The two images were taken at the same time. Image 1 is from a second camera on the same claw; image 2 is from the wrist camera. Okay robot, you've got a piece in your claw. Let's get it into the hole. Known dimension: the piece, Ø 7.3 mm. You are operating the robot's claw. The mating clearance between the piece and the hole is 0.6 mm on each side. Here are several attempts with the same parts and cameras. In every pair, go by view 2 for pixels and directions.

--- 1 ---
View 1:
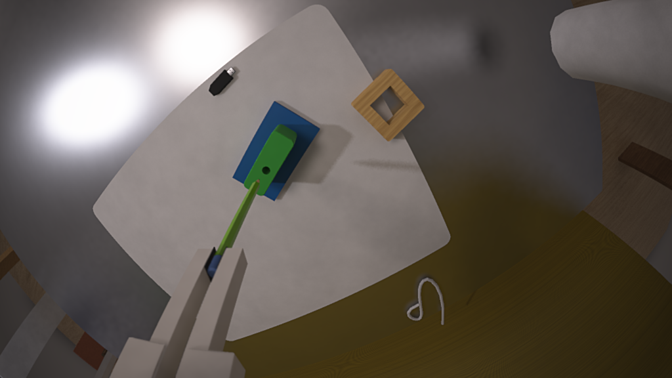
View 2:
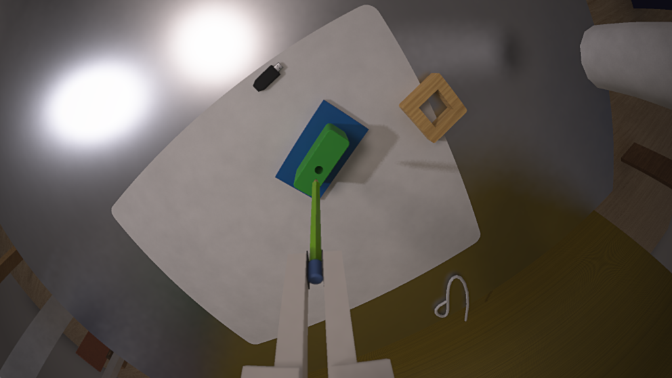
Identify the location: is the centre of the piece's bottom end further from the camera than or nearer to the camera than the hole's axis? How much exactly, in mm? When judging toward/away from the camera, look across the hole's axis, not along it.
0.6 mm further
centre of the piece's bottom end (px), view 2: [316, 179]
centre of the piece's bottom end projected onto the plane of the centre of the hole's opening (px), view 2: [316, 170]
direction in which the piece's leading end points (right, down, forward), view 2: [-0.06, -0.41, 0.91]

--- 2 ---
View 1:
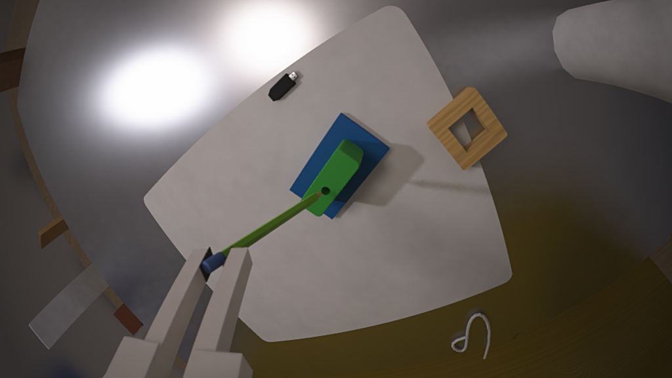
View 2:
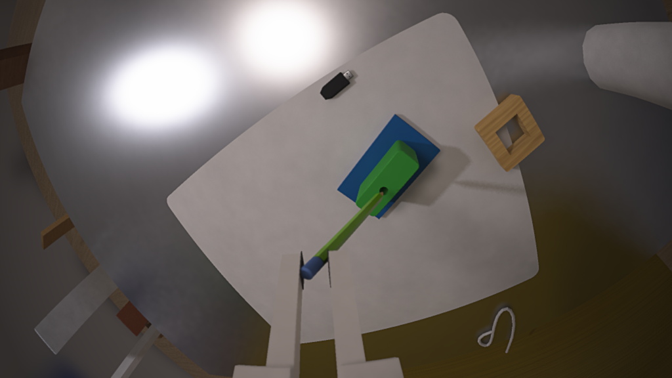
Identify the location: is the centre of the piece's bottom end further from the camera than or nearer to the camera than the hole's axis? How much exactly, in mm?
3.0 mm nearer
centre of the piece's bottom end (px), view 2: [383, 192]
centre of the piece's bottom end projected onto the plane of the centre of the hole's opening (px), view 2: [383, 188]
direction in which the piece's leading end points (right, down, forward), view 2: [0.44, -0.30, 0.85]

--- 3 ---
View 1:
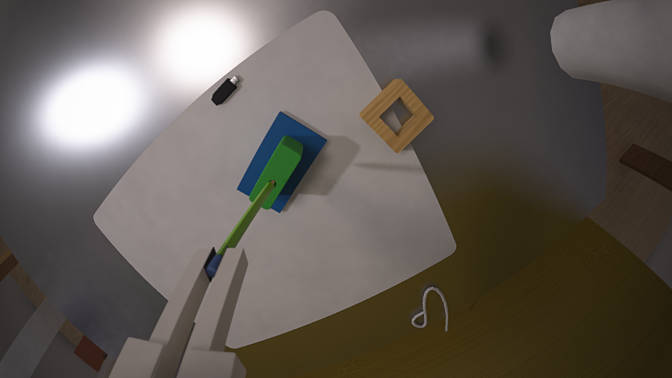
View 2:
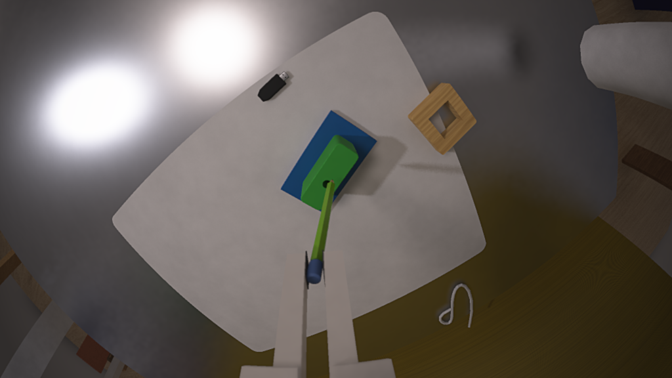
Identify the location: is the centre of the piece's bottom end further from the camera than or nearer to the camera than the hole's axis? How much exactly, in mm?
8.5 mm nearer
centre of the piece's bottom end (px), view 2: [332, 179]
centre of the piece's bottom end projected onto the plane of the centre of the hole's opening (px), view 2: [331, 175]
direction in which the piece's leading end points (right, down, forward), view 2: [0.06, -0.40, 0.91]
